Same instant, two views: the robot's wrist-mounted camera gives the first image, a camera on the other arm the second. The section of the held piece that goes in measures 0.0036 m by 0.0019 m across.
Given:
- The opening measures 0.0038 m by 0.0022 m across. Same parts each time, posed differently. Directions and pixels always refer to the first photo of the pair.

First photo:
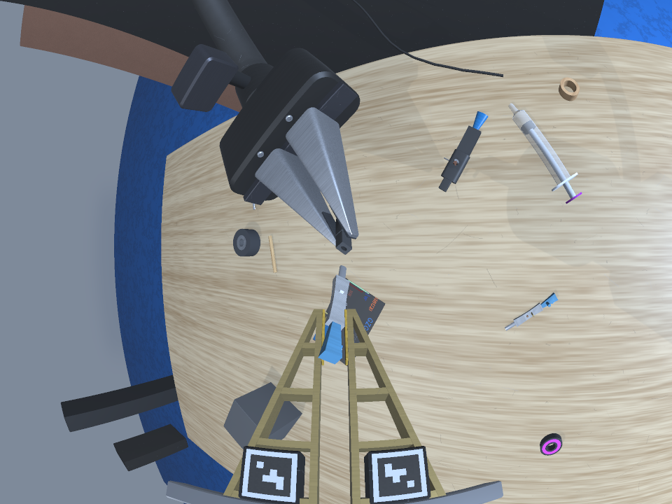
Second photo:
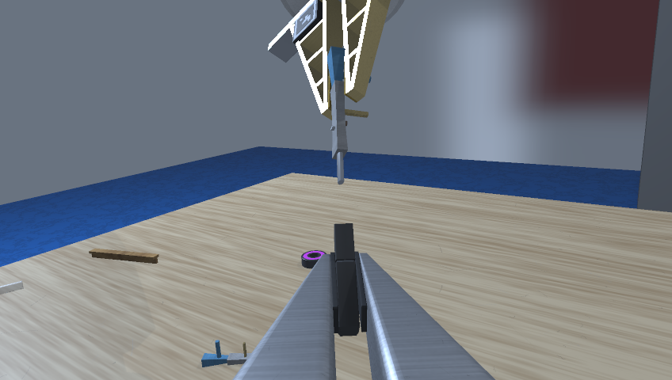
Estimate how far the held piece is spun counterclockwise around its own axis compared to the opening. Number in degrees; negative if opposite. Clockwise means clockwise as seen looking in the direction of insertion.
+14
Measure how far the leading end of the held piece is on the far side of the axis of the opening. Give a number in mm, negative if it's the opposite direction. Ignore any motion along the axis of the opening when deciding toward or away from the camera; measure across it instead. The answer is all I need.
-0.7
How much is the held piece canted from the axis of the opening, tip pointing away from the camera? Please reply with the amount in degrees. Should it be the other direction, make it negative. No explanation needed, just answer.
+5
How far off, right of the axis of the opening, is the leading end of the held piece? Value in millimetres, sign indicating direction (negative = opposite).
-0.7
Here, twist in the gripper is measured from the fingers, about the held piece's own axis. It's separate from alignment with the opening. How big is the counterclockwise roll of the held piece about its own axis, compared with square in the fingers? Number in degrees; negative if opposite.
-28
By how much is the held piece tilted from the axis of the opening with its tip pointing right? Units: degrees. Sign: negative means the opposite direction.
+6
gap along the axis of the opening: 16.0 mm

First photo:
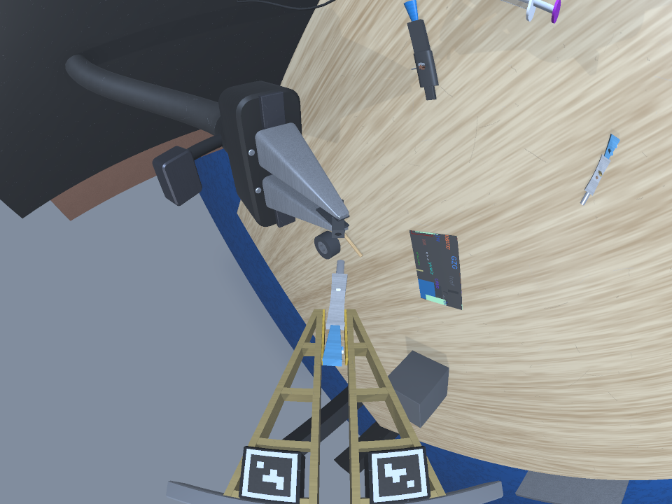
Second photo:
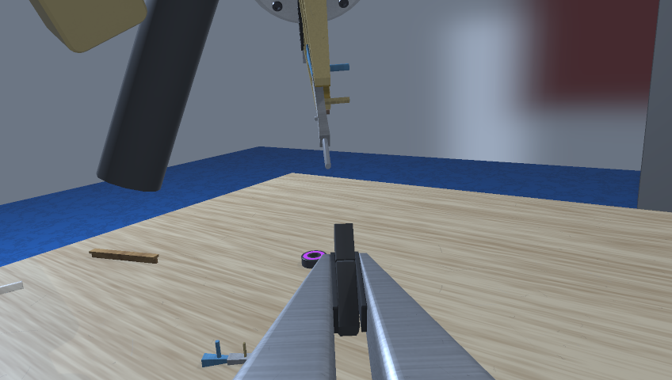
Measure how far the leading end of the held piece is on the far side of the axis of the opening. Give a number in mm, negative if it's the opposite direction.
-3.8
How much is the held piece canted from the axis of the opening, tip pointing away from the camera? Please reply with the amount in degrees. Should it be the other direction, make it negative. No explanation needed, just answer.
+5
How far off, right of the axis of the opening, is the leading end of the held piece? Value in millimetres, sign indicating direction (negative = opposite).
+1.1
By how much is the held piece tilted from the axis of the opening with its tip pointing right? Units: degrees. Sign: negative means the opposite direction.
+4
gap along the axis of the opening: 23.7 mm

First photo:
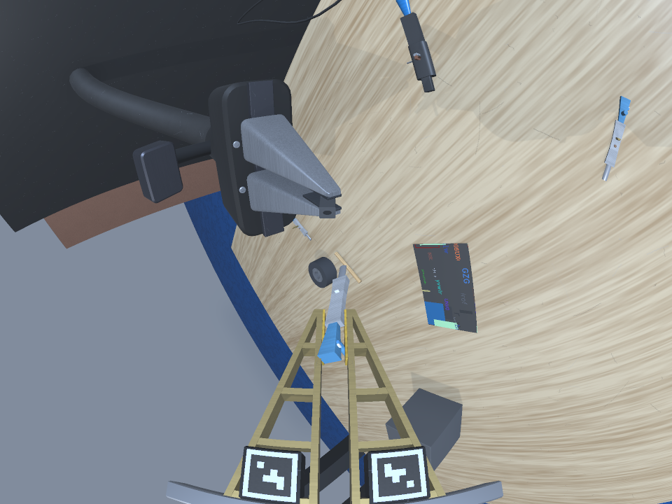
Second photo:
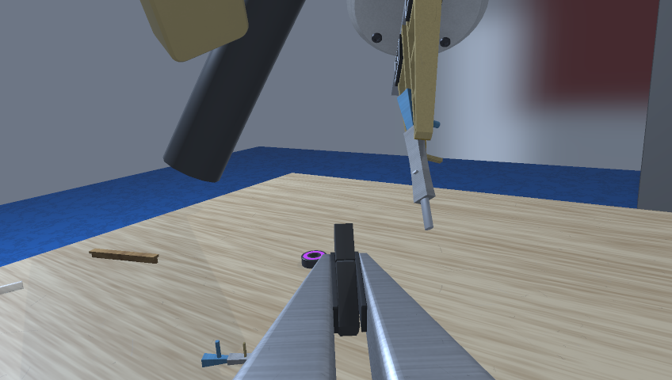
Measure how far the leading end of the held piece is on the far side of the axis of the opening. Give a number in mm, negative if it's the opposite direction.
+27.6
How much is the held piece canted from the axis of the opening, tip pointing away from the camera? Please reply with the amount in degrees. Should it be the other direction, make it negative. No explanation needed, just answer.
+1
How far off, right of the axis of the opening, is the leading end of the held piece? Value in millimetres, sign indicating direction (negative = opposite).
+7.1
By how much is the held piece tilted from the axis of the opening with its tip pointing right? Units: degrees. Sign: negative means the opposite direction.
+6
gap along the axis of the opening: 2.9 mm

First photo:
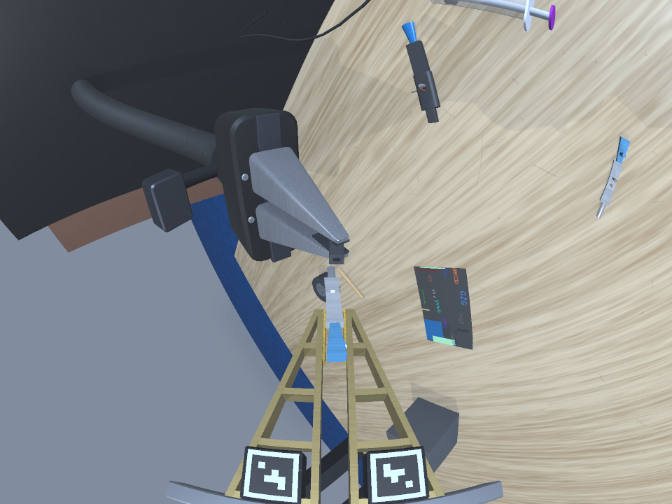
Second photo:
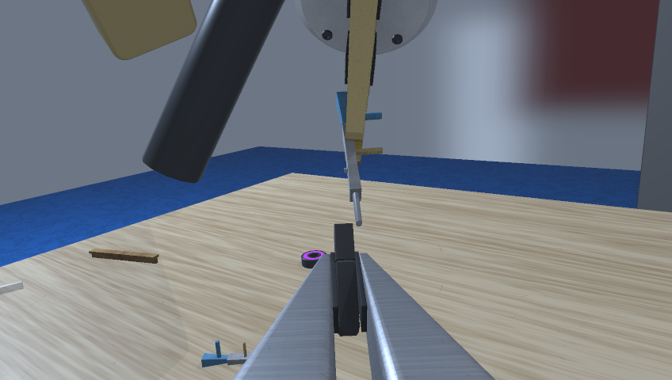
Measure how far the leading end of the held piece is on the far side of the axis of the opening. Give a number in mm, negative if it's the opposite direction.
+4.6
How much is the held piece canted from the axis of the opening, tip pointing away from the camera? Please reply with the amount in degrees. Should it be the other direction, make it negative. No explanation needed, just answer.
+2
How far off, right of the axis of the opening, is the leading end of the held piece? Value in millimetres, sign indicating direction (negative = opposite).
-2.7
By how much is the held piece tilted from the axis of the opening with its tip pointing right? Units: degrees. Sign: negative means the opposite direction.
-3
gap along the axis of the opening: 0.2 mm
